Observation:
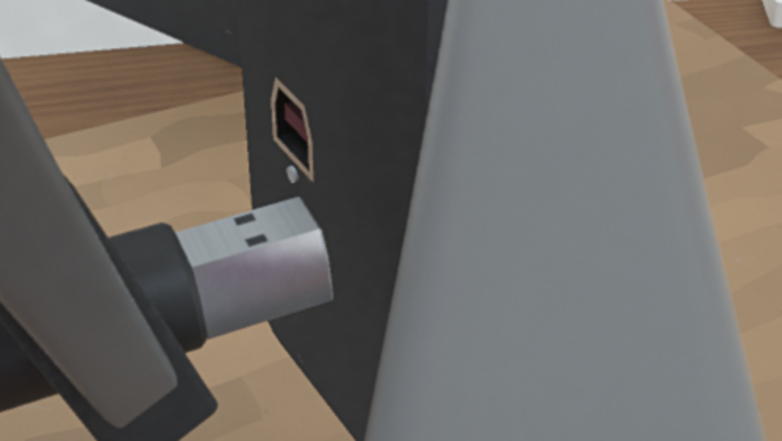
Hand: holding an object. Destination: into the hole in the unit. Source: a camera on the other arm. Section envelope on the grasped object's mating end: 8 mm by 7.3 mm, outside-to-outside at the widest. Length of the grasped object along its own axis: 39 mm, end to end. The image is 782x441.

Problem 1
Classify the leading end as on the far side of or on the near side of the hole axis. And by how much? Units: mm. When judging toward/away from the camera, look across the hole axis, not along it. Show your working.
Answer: Leading end at (315, 244), hole at (291, 126)
Gap along the axis ≈ 12.1 mm
Pushed straight in, it lands at (428, 204)
Its miss has a component of 104.2 px to the near side
Scale that way ≈ 3.74 px/mm
Offset = 104.2 / 3.74 = 27.9 mm
Answer: 27.9 mm to the near side
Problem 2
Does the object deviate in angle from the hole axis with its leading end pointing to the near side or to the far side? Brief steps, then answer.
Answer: If it were straight, the object would be seen about 70° from end-on
It's seen about 78° from end-on
Its tail end leans 78 - 70 = 8° to the far side, so its leading end points to the near side
Answer: near side
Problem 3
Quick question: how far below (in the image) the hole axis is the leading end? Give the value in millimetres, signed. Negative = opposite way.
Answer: 12.2
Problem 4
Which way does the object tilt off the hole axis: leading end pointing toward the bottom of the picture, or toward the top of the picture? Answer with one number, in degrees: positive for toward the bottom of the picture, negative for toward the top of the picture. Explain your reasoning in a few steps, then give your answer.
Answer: Leading end at (315, 244)
20 mm back along its center line: (97, 310)
If it were straight, that would be at (104, 319)
The difference has a component of 9.3 px toward the top of the picture
At about 11.67 px/mm, that's 9.3 / 11.67 = 0.8 mm
Its tail end leans asin(0.8 / 20) = 2° that way, so its leading end points toward the bottom of the picture
Answer: 2
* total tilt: 9°
